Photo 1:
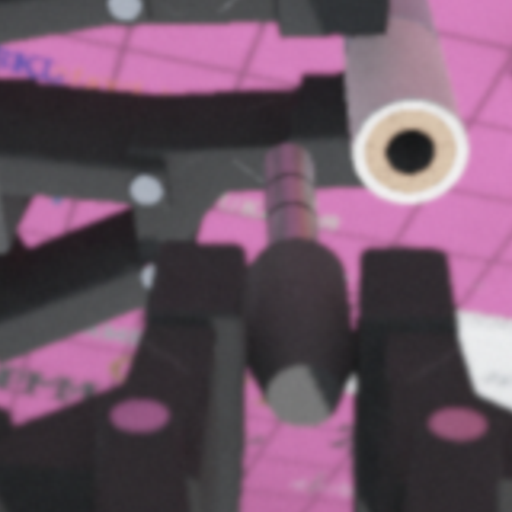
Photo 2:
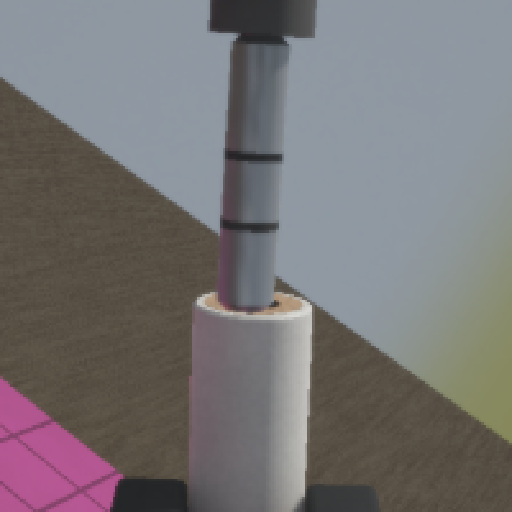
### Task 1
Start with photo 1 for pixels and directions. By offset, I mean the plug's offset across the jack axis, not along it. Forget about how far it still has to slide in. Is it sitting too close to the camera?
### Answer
Yes
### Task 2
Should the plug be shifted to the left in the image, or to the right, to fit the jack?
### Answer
It should be shifted to the right.
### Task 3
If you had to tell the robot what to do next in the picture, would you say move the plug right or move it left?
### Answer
I'd say move it right.
